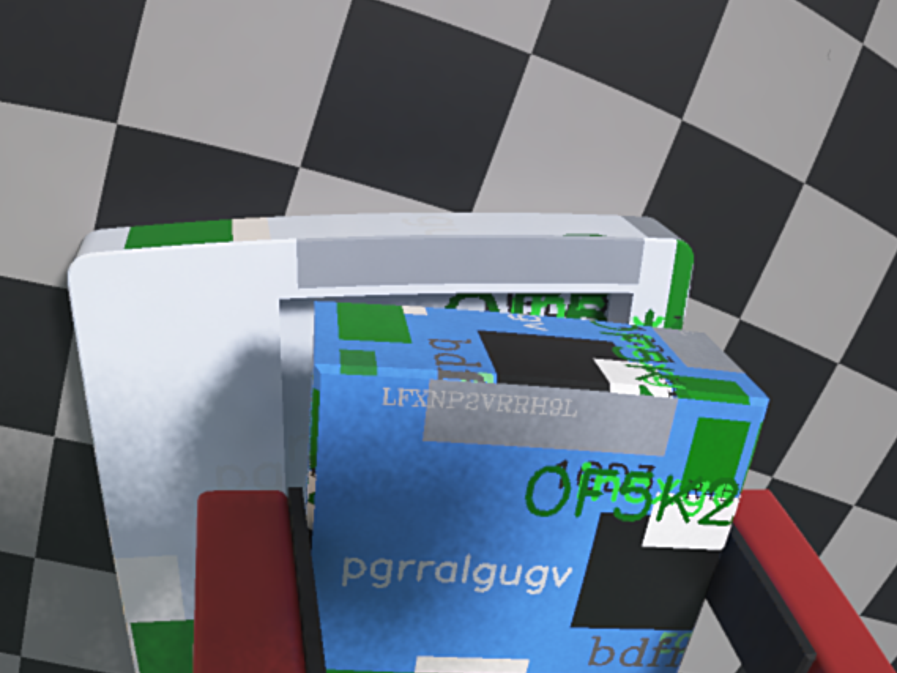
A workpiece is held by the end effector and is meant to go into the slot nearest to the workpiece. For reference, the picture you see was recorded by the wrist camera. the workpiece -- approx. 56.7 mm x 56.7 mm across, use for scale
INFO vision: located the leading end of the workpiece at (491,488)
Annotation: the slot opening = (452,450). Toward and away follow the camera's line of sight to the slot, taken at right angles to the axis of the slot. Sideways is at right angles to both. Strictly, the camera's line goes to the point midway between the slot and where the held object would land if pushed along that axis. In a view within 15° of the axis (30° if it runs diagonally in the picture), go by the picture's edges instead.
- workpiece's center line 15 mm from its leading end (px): (508,543)
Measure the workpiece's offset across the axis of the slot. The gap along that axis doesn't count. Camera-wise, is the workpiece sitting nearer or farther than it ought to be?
nearer
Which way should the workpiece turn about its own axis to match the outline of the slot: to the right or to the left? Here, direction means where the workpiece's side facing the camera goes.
left
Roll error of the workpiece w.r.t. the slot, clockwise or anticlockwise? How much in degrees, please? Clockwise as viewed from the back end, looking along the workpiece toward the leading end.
3° clockwise
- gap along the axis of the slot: 25.2 mm
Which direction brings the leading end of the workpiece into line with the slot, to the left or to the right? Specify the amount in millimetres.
3.5 mm left
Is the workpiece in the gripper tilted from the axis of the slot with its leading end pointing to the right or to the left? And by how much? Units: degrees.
3° right
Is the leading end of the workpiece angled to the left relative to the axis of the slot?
no
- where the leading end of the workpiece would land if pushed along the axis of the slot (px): (455,407)
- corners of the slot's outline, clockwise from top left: (278,298), (633,292), (581,570), (288,589)
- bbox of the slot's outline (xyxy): [278, 292, 633, 589]
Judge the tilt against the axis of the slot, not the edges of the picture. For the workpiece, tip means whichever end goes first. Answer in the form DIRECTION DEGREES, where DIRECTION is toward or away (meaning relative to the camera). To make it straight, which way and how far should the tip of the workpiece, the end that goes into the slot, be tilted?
toward 6
